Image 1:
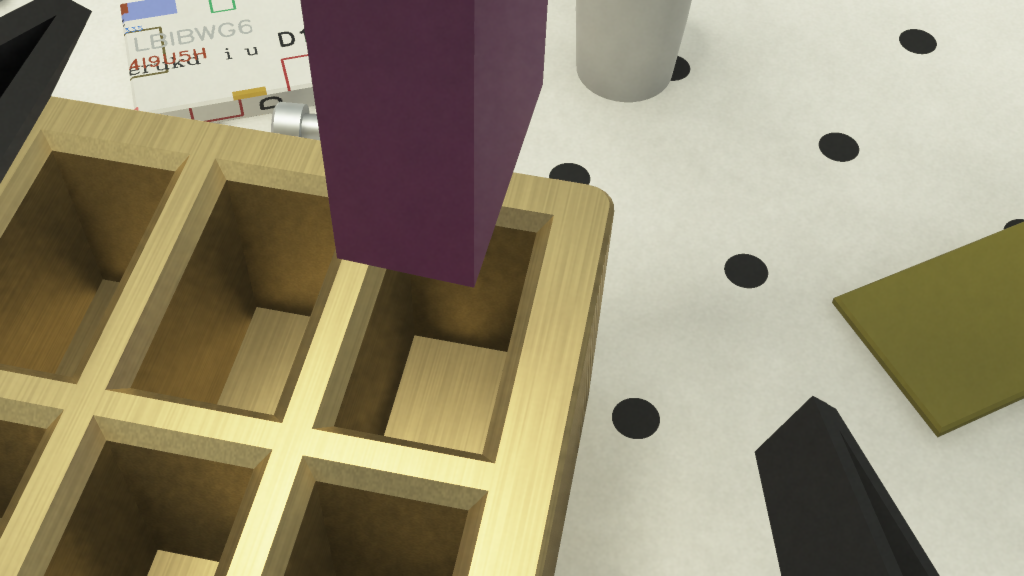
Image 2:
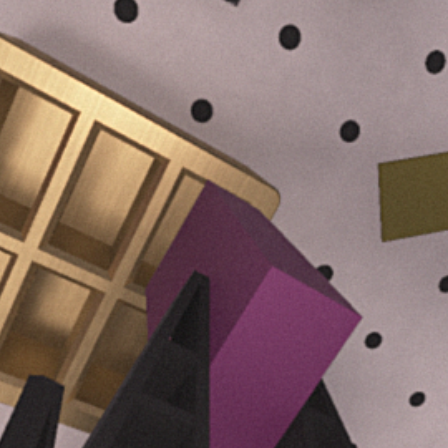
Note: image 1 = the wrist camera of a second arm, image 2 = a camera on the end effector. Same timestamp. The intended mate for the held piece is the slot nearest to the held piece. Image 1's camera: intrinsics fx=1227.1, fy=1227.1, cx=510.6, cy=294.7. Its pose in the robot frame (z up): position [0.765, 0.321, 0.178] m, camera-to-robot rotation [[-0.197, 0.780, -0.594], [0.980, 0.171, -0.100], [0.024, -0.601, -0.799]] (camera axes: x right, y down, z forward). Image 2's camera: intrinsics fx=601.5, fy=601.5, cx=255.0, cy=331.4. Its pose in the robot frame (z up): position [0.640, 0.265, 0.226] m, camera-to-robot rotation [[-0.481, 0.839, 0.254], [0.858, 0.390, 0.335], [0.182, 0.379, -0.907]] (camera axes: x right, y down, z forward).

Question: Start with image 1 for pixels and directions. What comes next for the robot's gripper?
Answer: Twist the held piece 3 degrees anticlockwise, as seen from its back end. Shift the held piece 1.2 mm to the left and 5.0 mm nearer to the camera. Then push it straight in.

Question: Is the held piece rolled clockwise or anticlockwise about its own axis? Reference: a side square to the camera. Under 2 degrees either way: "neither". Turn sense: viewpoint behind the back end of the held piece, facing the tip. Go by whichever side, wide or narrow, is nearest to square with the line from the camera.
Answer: Clockwise
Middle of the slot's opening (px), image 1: (441, 314)
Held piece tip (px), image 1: (446, 166)
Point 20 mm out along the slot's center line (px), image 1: (437, 214)
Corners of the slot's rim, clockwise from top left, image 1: (405, 201), (537, 223), (482, 446), (332, 417)
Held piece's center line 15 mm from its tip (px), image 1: (443, 71)
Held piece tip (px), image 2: (202, 249)
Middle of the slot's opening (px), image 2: (186, 245)
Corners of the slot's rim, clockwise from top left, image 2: (185, 176), (242, 206), (187, 309), (132, 284)
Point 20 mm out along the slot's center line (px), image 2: (192, 264)
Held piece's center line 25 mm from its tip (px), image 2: (213, 278)
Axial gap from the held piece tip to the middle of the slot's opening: 22.7 mm
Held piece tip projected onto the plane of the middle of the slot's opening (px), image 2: (194, 230)
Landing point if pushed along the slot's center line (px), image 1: (449, 284)

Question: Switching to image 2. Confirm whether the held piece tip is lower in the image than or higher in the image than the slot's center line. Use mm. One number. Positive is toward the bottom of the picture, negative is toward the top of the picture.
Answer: -4.5
